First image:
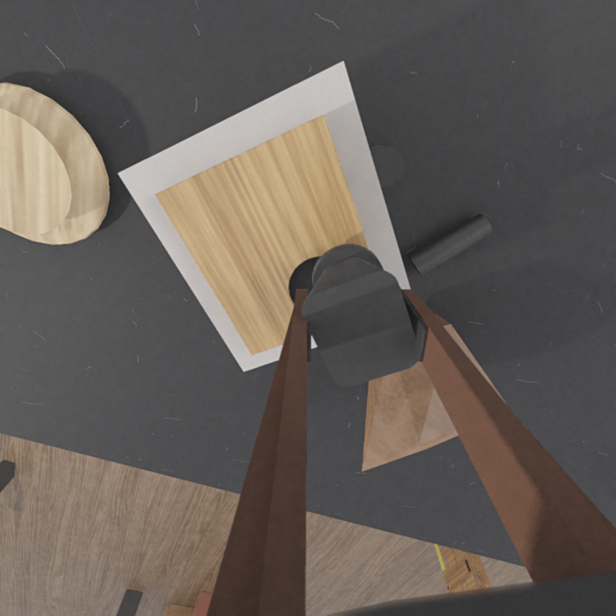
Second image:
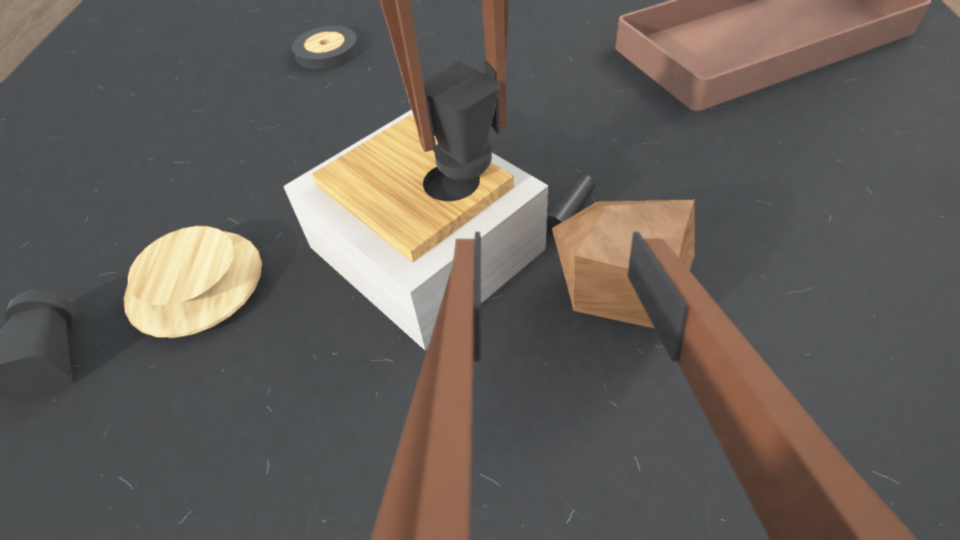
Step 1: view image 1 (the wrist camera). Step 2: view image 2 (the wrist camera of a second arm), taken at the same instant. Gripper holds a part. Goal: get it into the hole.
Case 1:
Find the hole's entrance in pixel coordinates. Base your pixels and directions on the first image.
(322, 288)
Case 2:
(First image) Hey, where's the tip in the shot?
(346, 274)
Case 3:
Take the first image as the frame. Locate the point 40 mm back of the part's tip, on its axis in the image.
(359, 321)
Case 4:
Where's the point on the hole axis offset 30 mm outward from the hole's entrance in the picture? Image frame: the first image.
(325, 322)
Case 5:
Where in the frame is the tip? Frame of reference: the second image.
(464, 165)
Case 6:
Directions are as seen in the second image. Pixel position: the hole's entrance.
(451, 181)
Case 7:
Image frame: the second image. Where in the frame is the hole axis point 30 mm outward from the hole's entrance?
(444, 133)
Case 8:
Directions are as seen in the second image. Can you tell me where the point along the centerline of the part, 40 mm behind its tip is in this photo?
(457, 98)
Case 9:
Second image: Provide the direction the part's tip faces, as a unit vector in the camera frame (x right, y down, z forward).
[0.06, 0.63, 0.77]
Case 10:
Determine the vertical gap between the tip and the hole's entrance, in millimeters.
1.3 mm
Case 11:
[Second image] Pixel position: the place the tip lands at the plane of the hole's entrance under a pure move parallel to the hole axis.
(464, 167)
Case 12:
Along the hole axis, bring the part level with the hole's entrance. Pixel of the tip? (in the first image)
(346, 272)
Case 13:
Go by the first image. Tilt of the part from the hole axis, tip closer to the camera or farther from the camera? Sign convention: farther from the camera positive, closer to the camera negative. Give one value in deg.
0
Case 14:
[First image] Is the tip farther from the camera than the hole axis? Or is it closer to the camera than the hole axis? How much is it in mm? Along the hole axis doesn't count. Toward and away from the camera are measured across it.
closer, 5.1 mm
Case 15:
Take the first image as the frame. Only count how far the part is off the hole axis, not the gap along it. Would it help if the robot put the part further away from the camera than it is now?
Yes
